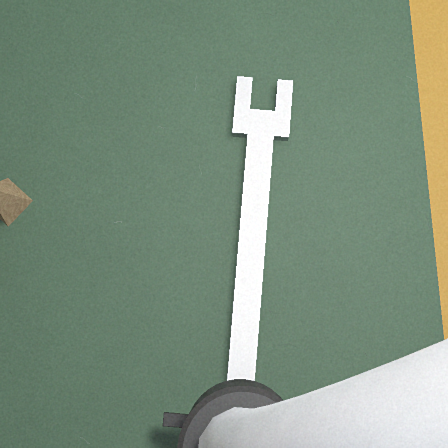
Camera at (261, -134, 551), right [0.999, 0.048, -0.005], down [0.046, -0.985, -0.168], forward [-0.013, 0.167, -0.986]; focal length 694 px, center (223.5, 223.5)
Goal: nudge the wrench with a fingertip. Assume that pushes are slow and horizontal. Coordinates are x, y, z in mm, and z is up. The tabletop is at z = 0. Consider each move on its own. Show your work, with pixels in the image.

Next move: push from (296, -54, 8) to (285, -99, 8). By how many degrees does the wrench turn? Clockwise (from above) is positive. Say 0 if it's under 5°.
Center of mass: (253, 215)
Path: (275, 241) to (259, 298)
Looking along the push, its line passes 23 mm left of the center of mass.
The fingertip meets that side 78° from head-on, so it slides along it, and the force ends up near the center of mass.
Answer: 0

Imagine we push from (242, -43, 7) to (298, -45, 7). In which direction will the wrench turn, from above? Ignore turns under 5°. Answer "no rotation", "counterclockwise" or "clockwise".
Center of mass: (253, 215)
Path: (208, 225) to (278, 231)
Looking along the push, its line passes 11 mm right of the center of mass.
Pushing on the right turns it counterclockwise.
Answer: counterclockwise

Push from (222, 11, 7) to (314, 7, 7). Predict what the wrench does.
Center of mass: (253, 215)
Path: (186, 158) to (301, 168)
Looking along the push, its line passes 42 mm left of the center of mass.
Pushing on the left turns it clockwise.
Answer: It slides, and turns clockwise by about 20° (seen from above).
